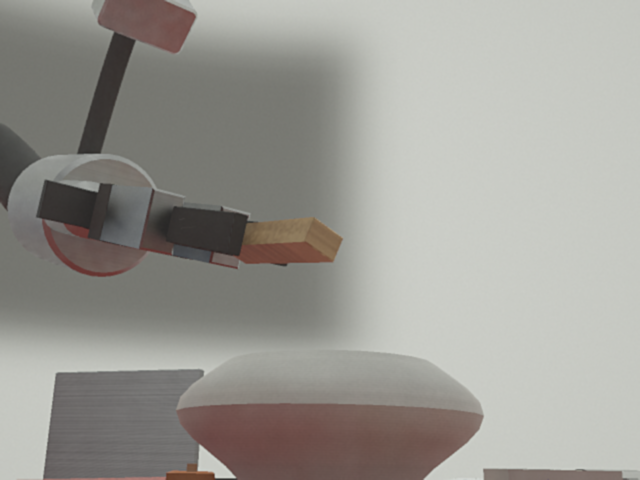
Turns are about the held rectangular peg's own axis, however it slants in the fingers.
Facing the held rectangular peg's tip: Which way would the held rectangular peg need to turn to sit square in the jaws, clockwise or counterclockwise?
Counterclockwise
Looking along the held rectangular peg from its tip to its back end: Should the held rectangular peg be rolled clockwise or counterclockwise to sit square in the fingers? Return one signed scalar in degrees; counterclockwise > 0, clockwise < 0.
18
